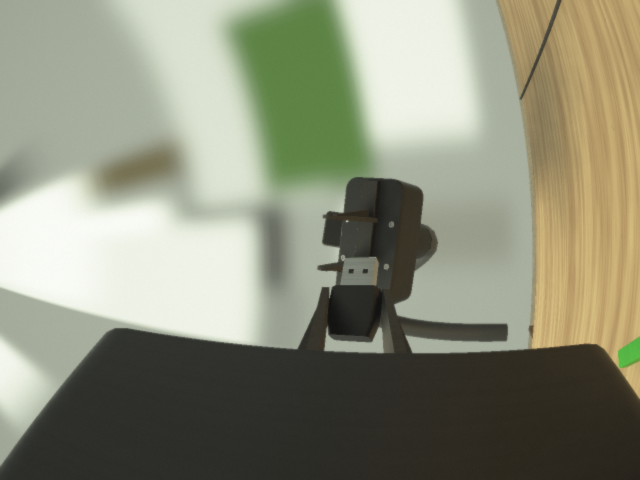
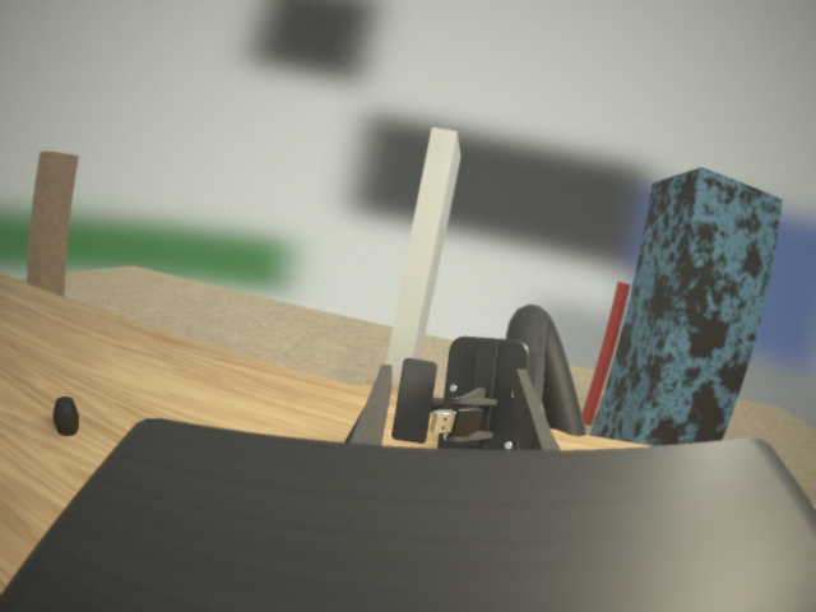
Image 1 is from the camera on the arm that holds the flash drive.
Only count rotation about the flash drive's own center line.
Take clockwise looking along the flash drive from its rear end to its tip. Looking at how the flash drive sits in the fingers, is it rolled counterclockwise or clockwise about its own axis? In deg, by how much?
counterclockwise, 18°
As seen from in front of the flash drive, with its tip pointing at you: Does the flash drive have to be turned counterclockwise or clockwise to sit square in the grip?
counterclockwise
